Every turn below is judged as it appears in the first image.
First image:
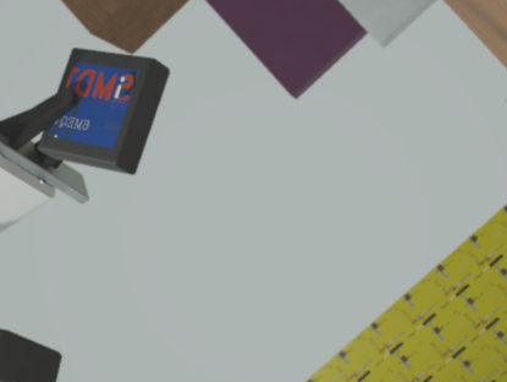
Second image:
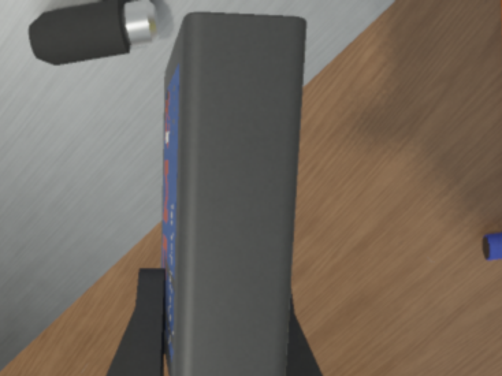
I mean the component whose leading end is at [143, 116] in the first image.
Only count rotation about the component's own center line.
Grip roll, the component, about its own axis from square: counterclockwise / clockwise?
counterclockwise
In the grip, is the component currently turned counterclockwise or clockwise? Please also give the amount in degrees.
5° counterclockwise
